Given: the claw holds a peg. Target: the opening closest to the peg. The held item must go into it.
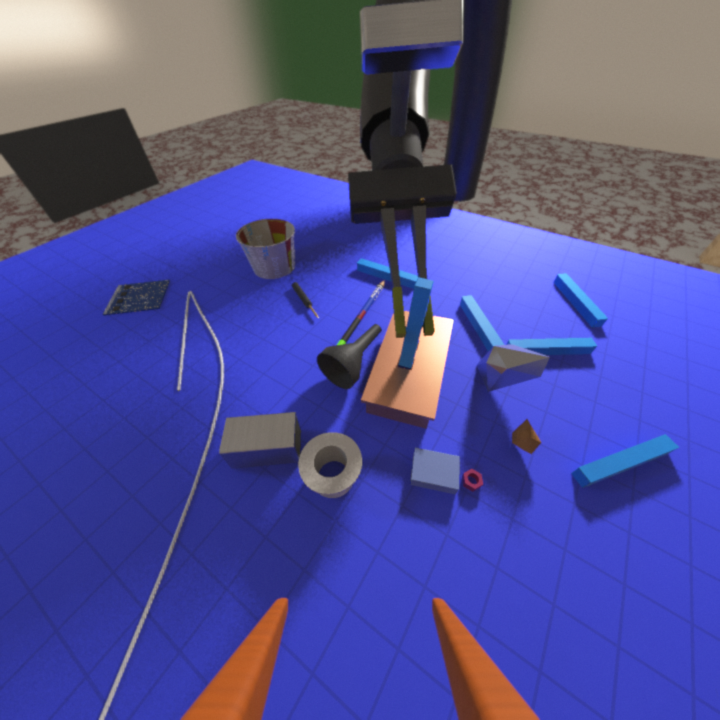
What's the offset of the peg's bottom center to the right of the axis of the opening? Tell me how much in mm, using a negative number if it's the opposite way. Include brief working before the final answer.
Bottom at [406, 362], opening at [405, 362]
Gap along the axis ≈ 0.9 mm
Pushed straight in, it lands at [406, 362]
Its miss has a component of 0.7 px right
Scale that way ≈ 1.11 px/mm
Offset = 0.7 / 1.11 = 0.6 mm
Final answer: 0.6

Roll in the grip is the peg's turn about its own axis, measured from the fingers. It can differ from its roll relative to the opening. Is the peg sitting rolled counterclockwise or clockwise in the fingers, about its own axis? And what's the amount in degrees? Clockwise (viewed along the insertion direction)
Clockwise, 21 degrees

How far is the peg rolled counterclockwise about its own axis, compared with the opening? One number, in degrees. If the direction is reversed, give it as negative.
-2

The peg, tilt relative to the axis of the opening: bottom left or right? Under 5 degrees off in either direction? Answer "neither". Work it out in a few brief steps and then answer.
Bottom at [406, 362]
50 mm back along its center line: [415, 320]
If it were straight, that would be at [412, 321]
The difference has a component of 3.3 px right
At about 1.29 px/mm, that's 3.3 / 1.29 = 2.6 mm
Its top leans asin(2.6 / 50) = 3° that way, so its bottom points left
Final answer: neither
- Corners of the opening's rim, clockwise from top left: [400, 356], [414, 359], [411, 369], [397, 366]
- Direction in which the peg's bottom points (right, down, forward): [-0.04, 0.67, 0.74]
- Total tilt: 3 degrees
